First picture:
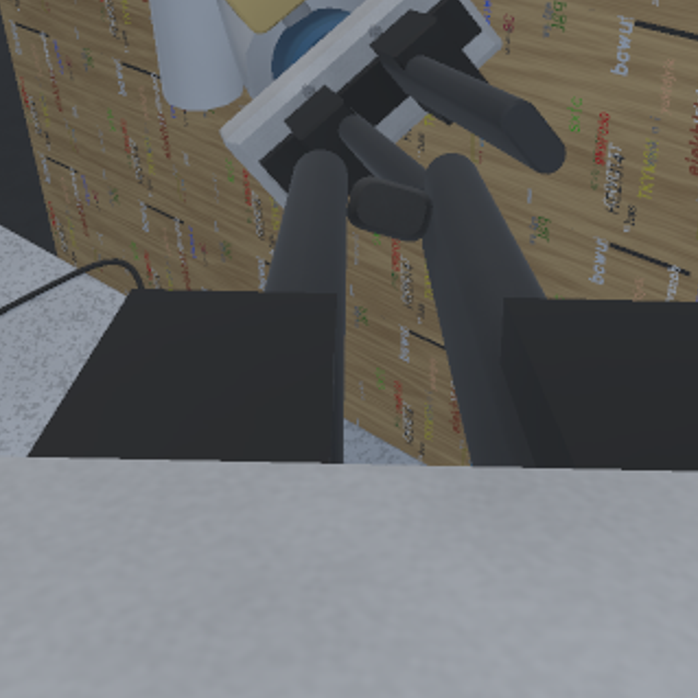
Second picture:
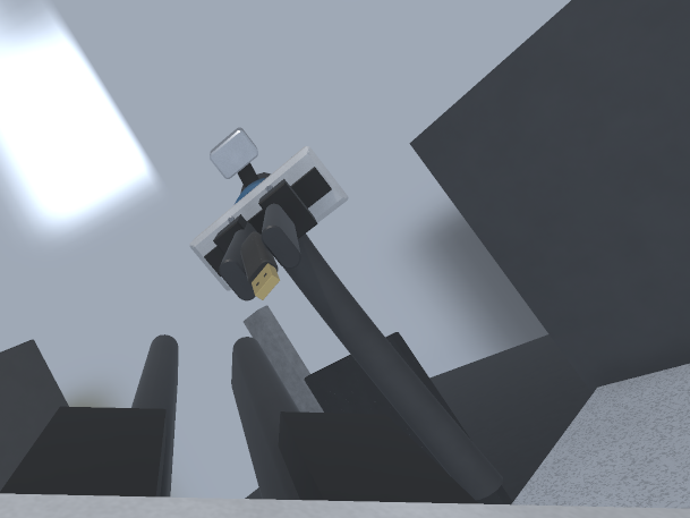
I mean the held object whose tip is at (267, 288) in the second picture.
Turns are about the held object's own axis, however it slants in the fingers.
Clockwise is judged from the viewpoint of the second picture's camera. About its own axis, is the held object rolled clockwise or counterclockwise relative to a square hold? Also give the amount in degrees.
counterclockwise, 14°
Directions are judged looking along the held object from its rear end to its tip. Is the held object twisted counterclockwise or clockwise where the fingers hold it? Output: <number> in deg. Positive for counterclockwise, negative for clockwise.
-14
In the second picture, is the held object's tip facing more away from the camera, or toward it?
toward
